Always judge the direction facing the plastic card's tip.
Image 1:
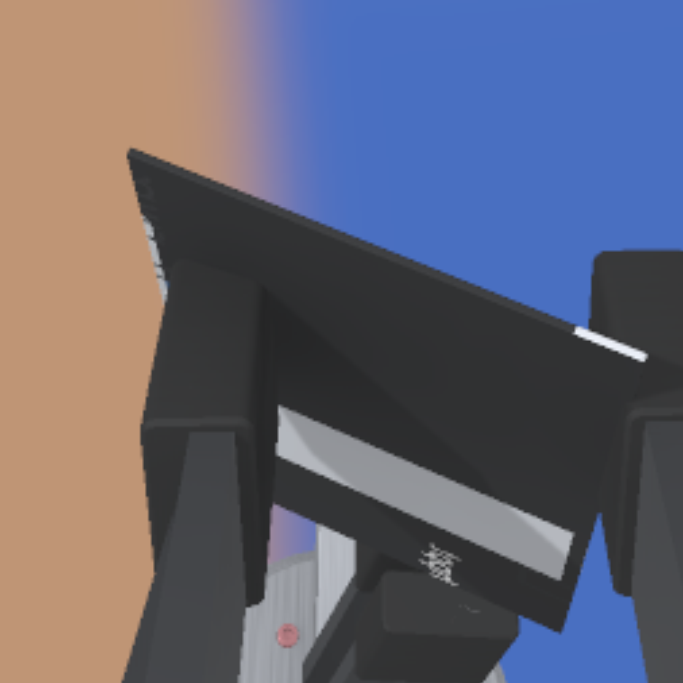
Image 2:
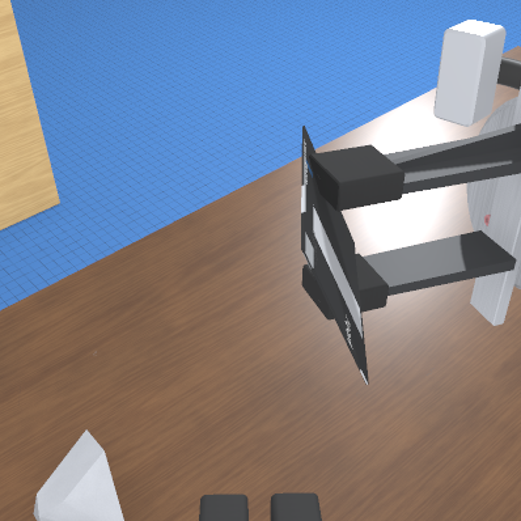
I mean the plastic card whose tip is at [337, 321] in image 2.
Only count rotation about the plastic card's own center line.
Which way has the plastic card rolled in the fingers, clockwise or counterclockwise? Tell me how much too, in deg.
25° counterclockwise
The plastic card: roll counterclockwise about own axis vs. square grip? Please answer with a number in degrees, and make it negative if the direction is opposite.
25
